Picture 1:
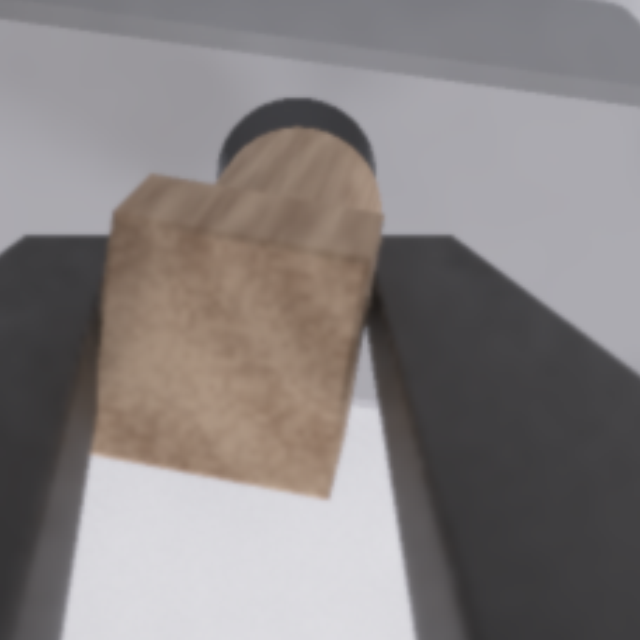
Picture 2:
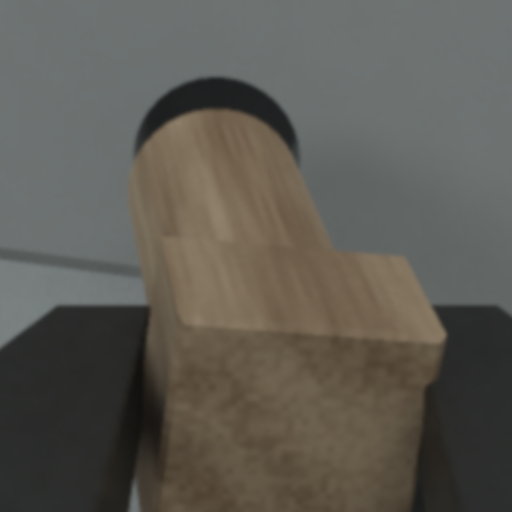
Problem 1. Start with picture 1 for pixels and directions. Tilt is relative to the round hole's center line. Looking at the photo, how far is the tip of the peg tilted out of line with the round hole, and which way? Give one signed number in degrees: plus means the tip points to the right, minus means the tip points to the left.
7°
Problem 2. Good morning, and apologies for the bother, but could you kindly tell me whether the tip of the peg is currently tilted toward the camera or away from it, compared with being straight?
Away
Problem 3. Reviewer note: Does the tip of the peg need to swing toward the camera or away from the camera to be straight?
The tip needs to swing 7° toward the camera.
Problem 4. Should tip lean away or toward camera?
toward
